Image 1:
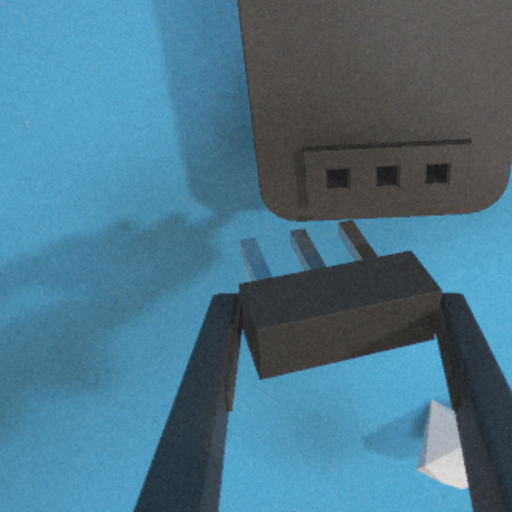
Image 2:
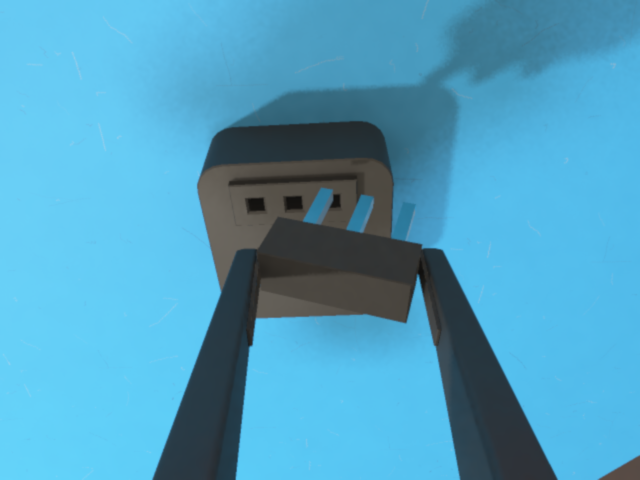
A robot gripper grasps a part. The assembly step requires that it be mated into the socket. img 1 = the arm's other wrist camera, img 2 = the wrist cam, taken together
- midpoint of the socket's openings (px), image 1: (386, 177)
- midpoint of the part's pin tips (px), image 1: (297, 236)
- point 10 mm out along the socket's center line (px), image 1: (390, 199)
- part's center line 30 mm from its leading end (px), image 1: (340, 314)
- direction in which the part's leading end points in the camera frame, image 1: [-0.30, -0.57, 0.76]
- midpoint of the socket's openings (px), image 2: (294, 204)
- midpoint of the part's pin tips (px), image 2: (367, 200)
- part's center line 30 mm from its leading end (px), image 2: (338, 269)
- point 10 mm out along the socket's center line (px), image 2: (293, 223)
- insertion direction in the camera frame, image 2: [0.00, -0.62, 0.78]
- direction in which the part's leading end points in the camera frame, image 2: [0.30, -0.61, 0.73]
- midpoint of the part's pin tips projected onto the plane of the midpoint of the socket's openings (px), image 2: (364, 179)
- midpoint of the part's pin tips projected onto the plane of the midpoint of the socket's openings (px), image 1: (298, 210)
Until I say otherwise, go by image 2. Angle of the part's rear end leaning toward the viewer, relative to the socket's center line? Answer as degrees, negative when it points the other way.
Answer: -1
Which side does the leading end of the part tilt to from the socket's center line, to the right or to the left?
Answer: right
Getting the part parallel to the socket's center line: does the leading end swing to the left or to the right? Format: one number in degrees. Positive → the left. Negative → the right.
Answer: 18
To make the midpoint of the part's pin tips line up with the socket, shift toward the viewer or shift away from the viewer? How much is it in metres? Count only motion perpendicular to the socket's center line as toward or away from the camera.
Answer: away, 0.008 m
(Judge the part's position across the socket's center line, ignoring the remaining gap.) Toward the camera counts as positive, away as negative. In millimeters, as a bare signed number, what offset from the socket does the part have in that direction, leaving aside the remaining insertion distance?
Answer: 8
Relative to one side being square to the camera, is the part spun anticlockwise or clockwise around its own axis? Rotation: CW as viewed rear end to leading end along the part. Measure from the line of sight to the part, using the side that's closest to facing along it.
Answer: anticlockwise
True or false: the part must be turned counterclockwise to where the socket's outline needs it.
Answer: True
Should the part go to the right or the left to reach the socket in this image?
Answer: The left
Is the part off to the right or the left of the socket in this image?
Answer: The right
